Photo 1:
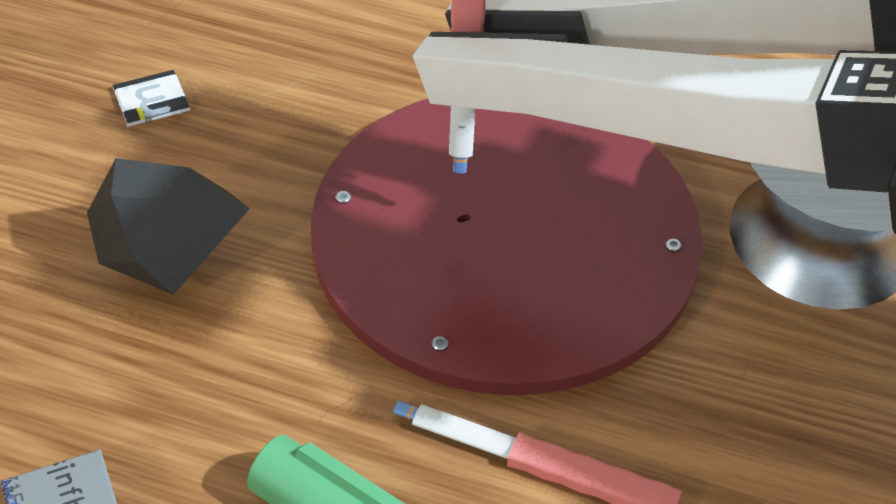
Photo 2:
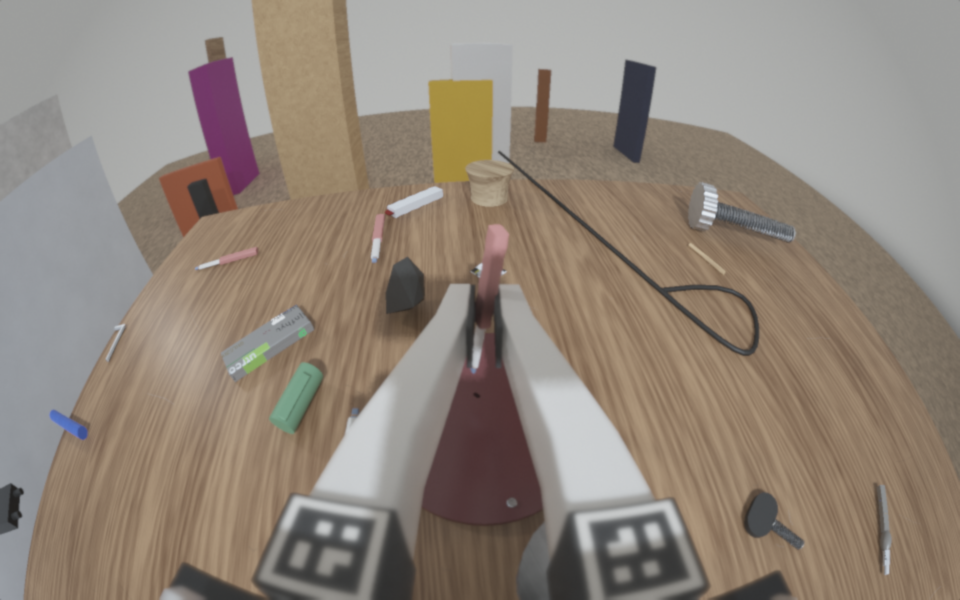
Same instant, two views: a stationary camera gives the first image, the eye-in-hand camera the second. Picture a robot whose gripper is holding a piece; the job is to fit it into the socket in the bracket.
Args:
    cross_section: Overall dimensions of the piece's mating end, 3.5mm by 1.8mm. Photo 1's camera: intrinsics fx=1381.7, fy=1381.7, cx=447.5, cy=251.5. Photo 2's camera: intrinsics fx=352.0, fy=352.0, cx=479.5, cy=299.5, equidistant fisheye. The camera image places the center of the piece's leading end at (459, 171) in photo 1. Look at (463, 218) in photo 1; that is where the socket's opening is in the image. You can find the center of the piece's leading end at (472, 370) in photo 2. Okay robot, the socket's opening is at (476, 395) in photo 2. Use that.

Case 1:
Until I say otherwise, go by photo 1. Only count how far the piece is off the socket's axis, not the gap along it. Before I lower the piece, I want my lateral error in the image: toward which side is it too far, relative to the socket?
The left.

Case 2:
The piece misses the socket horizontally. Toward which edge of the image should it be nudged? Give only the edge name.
right

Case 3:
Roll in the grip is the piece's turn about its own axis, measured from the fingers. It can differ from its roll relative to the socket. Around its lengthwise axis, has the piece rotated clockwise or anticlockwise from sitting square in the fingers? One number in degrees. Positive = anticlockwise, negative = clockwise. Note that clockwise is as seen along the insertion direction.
21.3

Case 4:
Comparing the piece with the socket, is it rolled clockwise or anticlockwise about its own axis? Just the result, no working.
Clockwise

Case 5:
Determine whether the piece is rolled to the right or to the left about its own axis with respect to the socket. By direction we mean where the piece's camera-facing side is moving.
Left

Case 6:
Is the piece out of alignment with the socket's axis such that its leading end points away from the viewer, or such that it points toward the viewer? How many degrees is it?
Toward, 8.0°

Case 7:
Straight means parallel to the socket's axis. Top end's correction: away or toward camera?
toward

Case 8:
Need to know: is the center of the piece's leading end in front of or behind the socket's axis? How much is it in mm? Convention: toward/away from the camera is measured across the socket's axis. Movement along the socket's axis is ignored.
In front, 1.0 mm

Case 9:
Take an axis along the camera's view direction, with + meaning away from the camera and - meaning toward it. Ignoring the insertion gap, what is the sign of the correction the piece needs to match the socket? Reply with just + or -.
+
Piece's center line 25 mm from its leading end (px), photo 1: (463, 92)
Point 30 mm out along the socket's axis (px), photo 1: (467, 140)
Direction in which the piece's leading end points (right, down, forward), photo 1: [-0.04, 0.75, 0.67]
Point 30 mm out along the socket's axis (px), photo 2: (476, 358)
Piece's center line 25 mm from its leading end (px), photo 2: (480, 332)
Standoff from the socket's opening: 19.6 mm
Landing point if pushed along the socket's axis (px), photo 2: (473, 393)
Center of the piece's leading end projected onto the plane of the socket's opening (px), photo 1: (457, 220)

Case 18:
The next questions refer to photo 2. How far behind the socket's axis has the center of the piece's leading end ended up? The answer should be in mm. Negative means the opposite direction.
1.3

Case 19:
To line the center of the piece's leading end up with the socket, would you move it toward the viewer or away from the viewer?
Toward
